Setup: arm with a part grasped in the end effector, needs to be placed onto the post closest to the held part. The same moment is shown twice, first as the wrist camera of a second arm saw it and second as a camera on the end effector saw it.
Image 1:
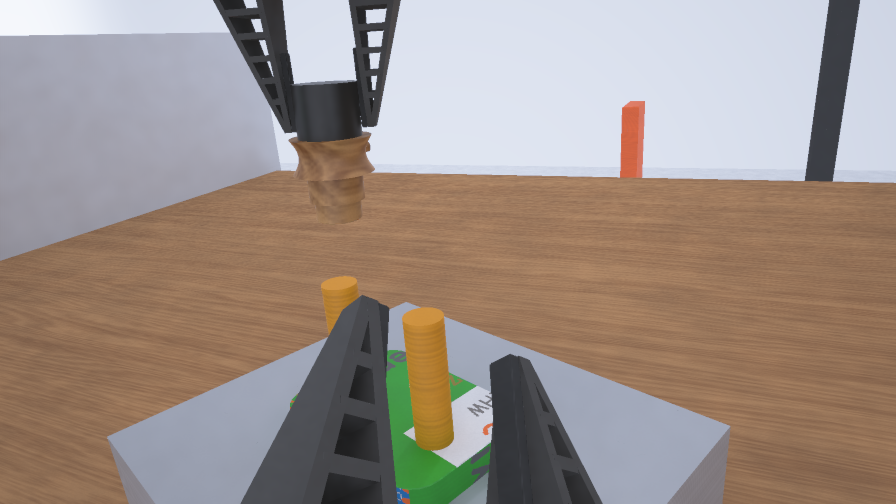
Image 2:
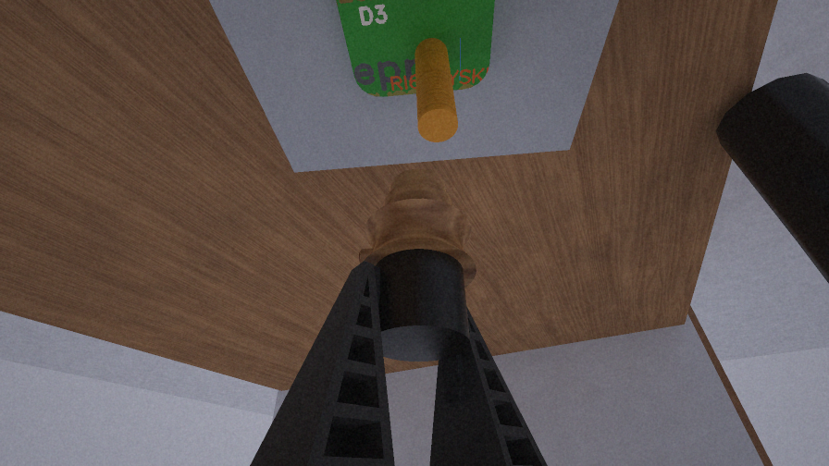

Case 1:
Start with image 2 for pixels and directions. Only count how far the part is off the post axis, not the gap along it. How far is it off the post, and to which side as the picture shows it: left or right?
8.5 mm to the left

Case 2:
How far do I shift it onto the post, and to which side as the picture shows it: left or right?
8.5 mm to the right

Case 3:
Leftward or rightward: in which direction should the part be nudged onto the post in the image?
Rightward

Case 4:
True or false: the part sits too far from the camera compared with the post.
True

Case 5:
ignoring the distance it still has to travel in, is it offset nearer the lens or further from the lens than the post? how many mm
further from the lens, 5.9 mm

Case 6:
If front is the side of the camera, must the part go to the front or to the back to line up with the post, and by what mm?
To the front, 5.9 mm.
